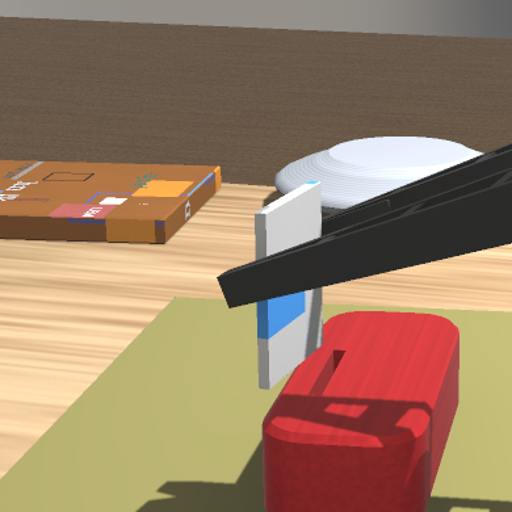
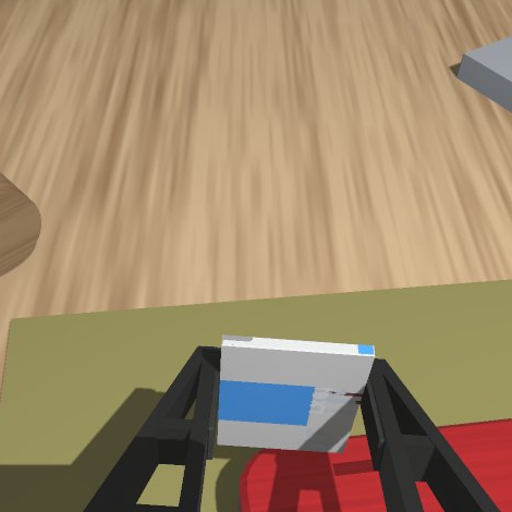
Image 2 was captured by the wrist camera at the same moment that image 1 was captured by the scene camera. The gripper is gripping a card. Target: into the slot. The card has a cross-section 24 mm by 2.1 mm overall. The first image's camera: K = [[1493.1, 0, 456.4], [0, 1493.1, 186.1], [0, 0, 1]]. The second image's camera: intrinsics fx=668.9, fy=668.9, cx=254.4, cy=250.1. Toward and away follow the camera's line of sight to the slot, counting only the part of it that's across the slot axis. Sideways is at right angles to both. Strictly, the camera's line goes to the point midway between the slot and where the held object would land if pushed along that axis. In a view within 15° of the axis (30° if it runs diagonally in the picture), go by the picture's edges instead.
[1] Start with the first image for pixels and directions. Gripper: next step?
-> Roll the card 11 degrees counterclockwise, as seen from its rear end. Shift the card 7 mm right and 23 mm farther from the camera. Then slide it straight in.
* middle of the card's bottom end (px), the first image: [292, 366]
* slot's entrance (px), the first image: [327, 371]
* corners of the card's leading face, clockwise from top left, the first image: [258, 388], [312, 344], [322, 345], [269, 390]
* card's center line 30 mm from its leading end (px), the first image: [289, 206]
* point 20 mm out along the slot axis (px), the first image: [326, 275]
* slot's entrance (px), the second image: [391, 463]
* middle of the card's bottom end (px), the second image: [280, 444]
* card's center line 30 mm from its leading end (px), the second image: [297, 352]
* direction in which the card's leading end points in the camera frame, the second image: [-0.06, 0.69, 0.72]
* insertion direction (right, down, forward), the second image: [-0.06, 0.70, 0.71]
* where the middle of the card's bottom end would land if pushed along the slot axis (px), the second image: [276, 469]
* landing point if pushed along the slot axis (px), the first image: [293, 418]
